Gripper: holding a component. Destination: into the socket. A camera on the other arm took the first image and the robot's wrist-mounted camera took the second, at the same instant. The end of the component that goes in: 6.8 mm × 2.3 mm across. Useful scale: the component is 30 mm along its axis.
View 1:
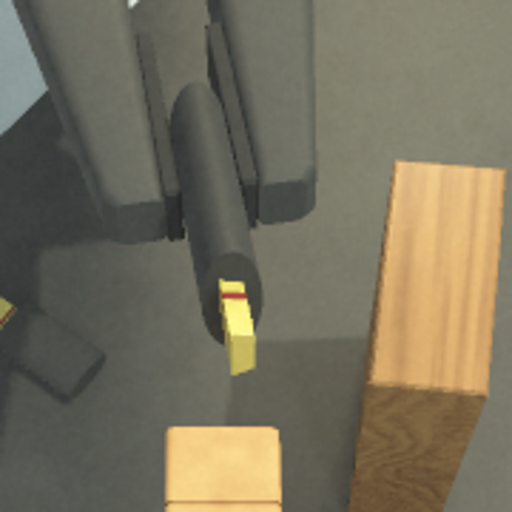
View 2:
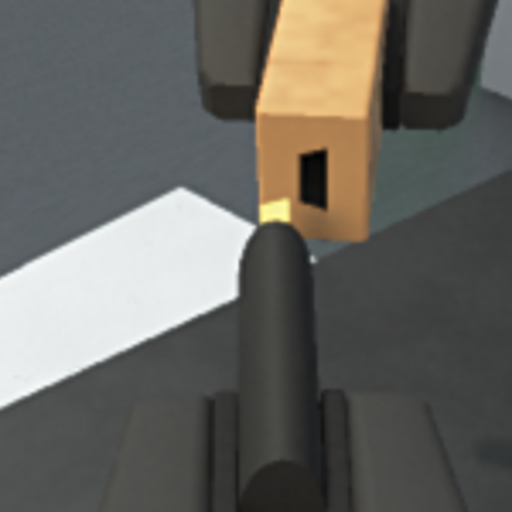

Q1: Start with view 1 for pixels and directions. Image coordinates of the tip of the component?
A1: (242, 353)

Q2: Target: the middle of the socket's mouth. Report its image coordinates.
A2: (221, 464)

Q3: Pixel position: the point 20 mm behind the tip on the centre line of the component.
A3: (212, 204)

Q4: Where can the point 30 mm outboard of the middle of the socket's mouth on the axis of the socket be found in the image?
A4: (218, 214)

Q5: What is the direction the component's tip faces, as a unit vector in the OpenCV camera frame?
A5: [0.14, 0.87, -0.48]

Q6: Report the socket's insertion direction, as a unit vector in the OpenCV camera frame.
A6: [0.00, 0.91, -0.40]

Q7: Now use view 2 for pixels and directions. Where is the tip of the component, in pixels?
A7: (273, 226)

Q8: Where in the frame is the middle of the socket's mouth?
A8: (312, 179)

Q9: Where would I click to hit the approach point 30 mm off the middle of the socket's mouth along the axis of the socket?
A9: (270, 413)

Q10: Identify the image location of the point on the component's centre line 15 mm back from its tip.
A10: (277, 358)

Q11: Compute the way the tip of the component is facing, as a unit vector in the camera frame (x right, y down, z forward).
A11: [-0.02, -0.75, 0.67]

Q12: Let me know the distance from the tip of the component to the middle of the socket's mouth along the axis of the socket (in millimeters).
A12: 10.7

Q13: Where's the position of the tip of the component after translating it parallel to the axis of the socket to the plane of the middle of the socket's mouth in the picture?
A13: (289, 153)

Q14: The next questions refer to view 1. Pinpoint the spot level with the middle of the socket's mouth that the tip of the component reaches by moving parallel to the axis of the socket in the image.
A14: (244, 450)

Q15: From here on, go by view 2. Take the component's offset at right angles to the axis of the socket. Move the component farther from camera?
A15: Yes

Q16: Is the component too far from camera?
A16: No

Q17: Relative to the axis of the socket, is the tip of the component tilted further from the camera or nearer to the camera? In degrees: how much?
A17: 3.3° nearer

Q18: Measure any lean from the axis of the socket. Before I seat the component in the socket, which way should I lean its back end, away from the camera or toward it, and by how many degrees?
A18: Toward the camera, by 3.3 degrees.

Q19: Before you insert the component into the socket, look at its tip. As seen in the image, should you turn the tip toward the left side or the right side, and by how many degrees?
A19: The right side, 9.0 degrees

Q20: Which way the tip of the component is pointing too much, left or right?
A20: It points too much to the left.

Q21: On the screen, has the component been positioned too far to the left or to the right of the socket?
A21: It has been positioned too far to the left.

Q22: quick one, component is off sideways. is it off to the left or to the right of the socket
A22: to the left

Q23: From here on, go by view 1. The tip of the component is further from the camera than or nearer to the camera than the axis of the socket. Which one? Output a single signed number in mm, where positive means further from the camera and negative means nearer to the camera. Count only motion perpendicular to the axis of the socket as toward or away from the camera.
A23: -2.7

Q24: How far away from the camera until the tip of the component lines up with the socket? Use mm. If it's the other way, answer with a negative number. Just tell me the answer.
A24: 2.7
